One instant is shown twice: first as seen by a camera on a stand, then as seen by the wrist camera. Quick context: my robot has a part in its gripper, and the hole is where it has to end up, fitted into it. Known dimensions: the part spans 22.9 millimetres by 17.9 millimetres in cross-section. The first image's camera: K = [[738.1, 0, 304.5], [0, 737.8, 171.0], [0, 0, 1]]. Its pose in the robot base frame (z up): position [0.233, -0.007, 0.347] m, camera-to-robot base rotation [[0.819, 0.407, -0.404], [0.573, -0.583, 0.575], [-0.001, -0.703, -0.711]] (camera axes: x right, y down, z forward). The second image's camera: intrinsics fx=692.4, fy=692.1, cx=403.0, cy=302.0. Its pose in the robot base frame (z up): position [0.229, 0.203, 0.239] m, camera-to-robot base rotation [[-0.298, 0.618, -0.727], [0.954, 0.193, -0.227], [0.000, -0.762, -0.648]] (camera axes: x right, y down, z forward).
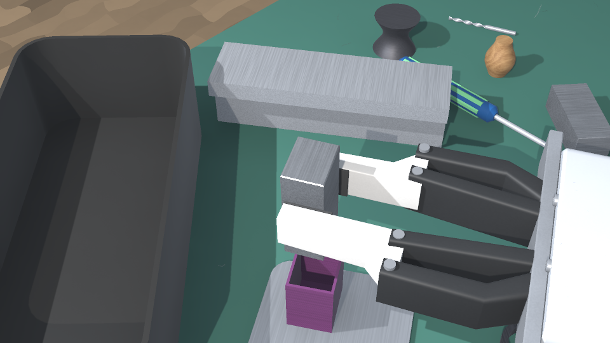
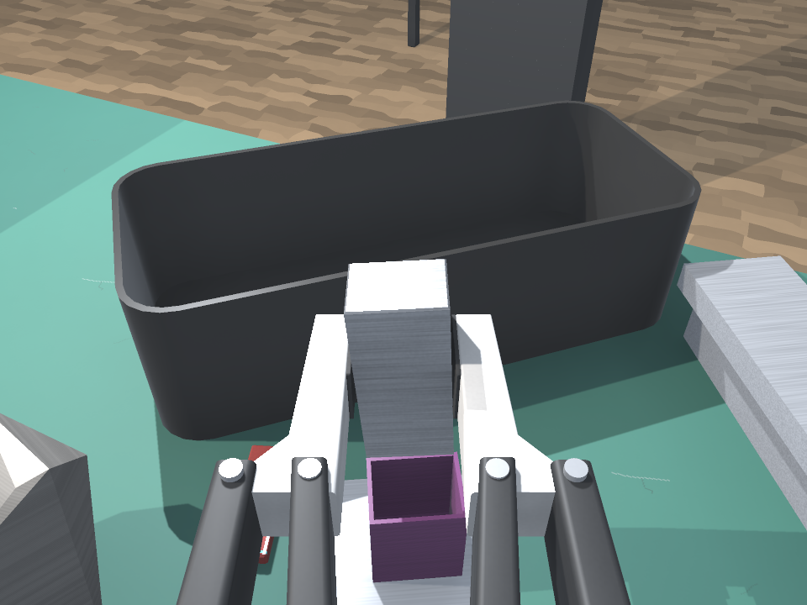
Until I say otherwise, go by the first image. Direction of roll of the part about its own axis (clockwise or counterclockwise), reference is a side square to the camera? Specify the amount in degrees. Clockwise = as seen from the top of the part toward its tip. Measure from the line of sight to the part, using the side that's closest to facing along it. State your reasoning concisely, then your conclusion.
Across its tip, its midline runs from [293, 231] to [329, 240]
Square to the camera, that would run from [292, 236] to [330, 236]
So it's rolled about 18° clockwise
Answer: clockwise, 18°
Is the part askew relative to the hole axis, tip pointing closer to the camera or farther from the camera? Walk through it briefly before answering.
If it were straight, the part would be seen about 40° from end-on
It's seen about 36° from end-on
Its top leans 40 - 36 = 4° closer to the camera, so its tip points farther from the camera
Answer: farther
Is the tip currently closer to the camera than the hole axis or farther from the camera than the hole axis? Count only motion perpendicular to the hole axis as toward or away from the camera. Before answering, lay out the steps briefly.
The first image: tip at [311, 236], hole at [315, 266]
The second image: tip at [409, 430], hole at [415, 486]
Let g be the gap along the axis, d the offset away from the first image's camera, and s the offset to the right in the first image
s ≈ -2.1 mm
In the first image it looks 13.3 mm out along the axis: 0.61 g + 0.8 d = 13.3
In the second image it looks -1.8 mm across the axis (right is positive): 0.95 d + 0.31 s = -1.8
Solving: g = 23.4 mm, d = -1.2 mm
Answer: closer
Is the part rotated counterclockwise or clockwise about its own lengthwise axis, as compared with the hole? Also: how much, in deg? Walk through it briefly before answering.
Across its tip, its midline runs from [293, 231] to [329, 240]
Matched to the hole, that would run from [293, 233] to [330, 239]
So it's rolled about 5° clockwise
Answer: clockwise, 5°
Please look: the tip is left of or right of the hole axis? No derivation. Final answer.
left
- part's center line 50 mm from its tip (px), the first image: [310, 162]
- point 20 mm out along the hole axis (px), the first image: [316, 239]
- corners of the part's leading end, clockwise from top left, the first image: [301, 213], [336, 222], [322, 260], [285, 251]
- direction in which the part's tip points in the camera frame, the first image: [0.01, 0.66, 0.75]
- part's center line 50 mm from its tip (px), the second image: [397, 288]
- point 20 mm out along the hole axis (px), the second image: [416, 443]
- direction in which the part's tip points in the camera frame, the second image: [0.06, 0.76, 0.65]
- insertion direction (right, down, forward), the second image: [0.00, 0.76, 0.65]
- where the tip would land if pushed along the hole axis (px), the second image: [409, 481]
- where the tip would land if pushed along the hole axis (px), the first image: [311, 268]
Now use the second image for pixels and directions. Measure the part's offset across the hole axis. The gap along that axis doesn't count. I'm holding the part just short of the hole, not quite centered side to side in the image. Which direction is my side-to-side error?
Leftward.
